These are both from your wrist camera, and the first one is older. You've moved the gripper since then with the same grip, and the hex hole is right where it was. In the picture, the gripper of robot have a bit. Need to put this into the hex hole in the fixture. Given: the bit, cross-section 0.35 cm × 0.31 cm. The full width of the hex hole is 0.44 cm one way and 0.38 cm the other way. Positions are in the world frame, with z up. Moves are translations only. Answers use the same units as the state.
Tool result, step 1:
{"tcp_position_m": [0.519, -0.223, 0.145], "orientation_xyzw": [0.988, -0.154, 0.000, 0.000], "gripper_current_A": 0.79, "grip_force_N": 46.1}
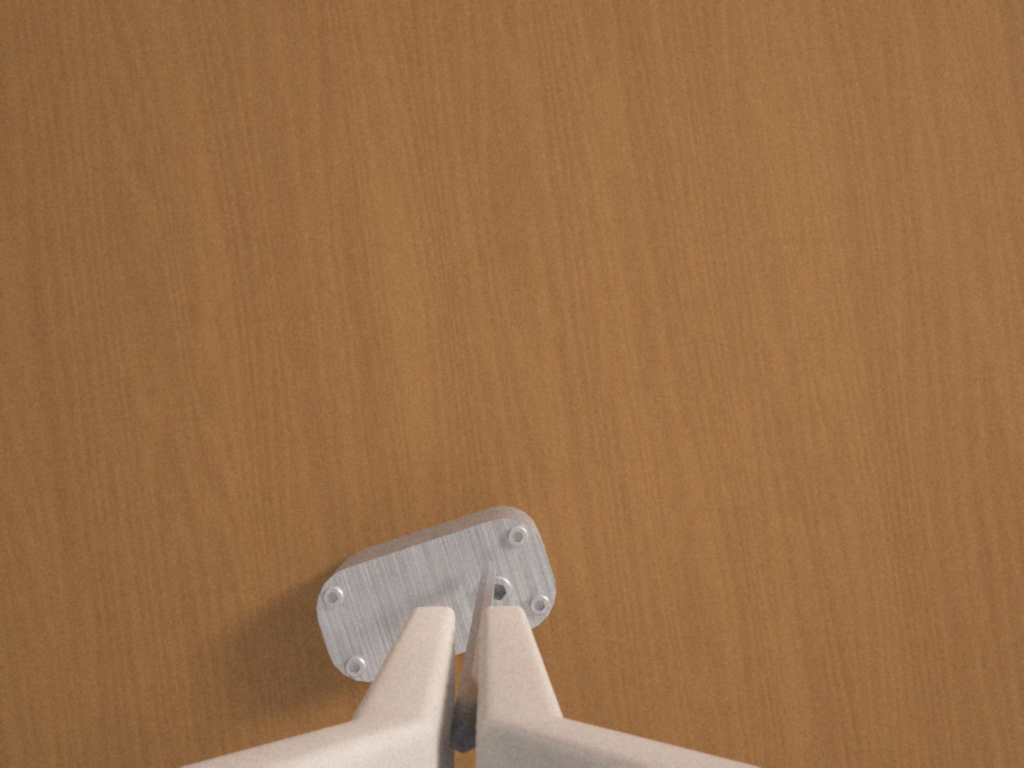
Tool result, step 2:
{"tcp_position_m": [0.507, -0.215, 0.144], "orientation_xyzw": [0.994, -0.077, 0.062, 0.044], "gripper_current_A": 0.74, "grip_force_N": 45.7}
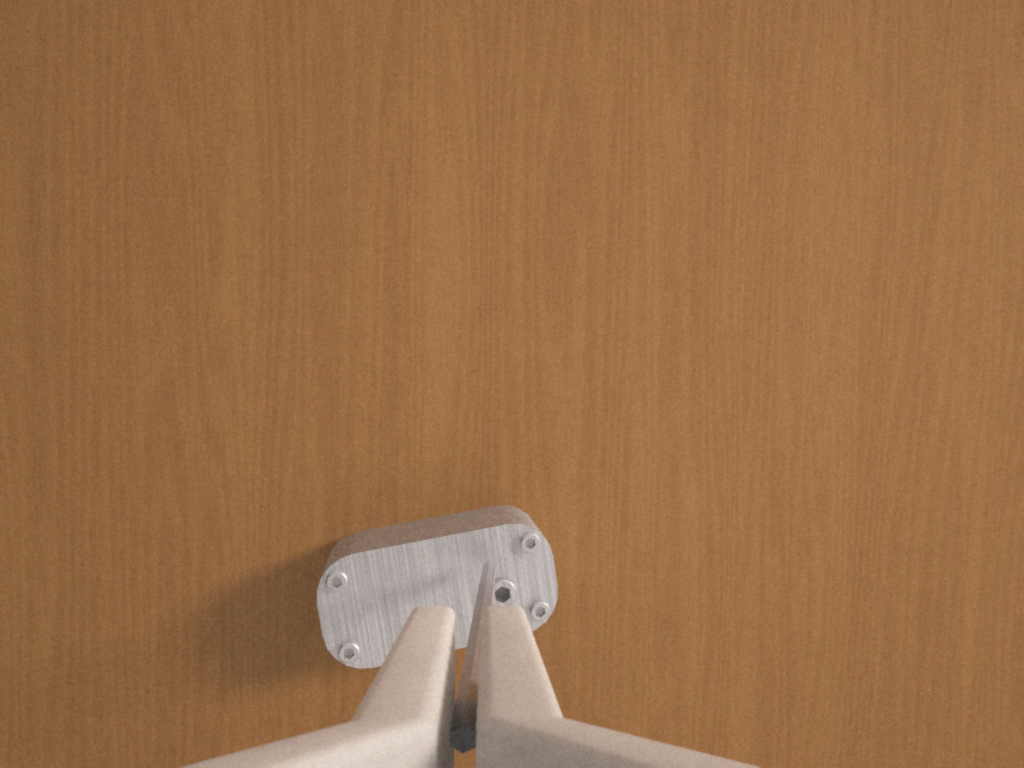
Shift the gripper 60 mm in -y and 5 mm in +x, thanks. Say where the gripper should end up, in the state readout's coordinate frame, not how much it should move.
[0.512, -0.275, 0.144]

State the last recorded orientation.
[0.994, -0.077, 0.062, 0.044]
